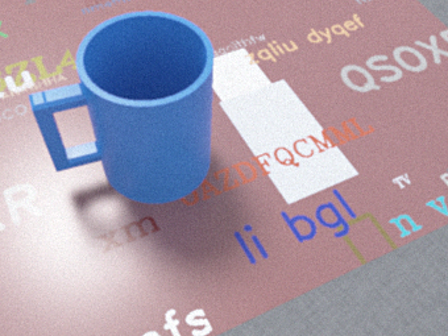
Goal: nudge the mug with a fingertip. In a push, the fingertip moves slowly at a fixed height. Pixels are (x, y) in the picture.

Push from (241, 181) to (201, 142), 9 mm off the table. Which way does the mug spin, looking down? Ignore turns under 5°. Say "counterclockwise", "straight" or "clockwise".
counterclockwise
